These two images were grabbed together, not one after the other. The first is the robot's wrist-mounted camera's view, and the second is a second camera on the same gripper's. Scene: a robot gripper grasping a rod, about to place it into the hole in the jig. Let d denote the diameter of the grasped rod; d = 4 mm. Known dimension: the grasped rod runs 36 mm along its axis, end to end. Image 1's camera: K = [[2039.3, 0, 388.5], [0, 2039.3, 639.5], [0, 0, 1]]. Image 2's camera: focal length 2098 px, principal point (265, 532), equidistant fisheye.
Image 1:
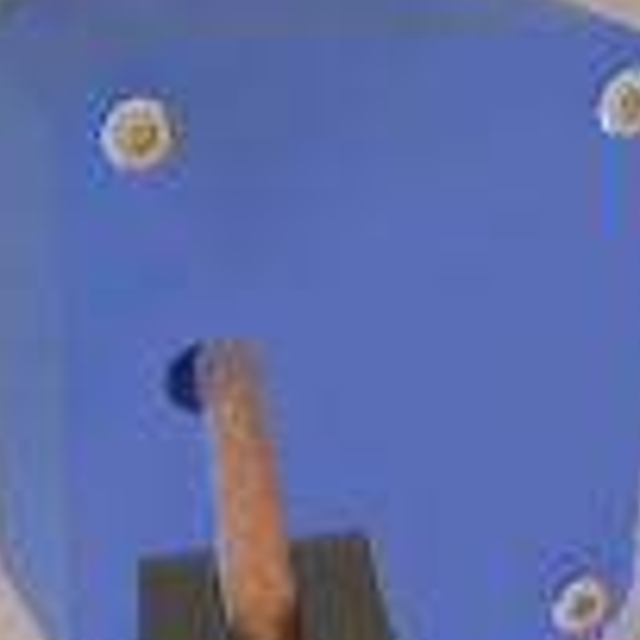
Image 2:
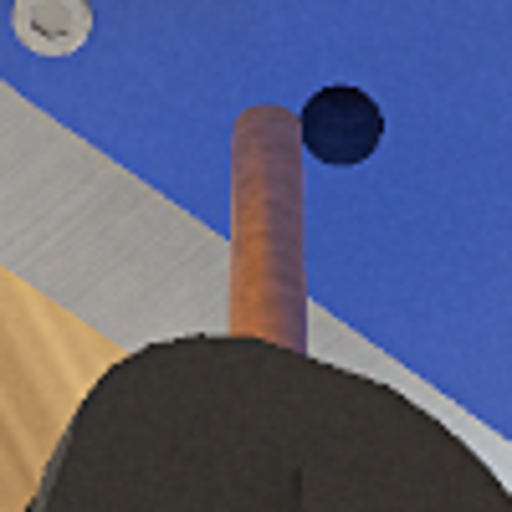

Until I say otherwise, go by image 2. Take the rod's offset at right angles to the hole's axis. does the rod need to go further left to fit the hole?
no
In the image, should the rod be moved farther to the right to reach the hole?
Yes
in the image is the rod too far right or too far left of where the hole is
too far left
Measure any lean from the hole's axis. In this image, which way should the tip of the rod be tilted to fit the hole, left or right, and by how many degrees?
Right, 3 degrees
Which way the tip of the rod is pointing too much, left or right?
It points too much to the left.
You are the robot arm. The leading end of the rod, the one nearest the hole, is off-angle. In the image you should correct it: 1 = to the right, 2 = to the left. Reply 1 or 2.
1
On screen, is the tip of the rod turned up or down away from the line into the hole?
up
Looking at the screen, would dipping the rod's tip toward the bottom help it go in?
Yes
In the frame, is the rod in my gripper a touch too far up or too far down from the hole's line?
up
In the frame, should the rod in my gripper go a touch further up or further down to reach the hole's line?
down
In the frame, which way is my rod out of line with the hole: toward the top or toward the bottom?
top
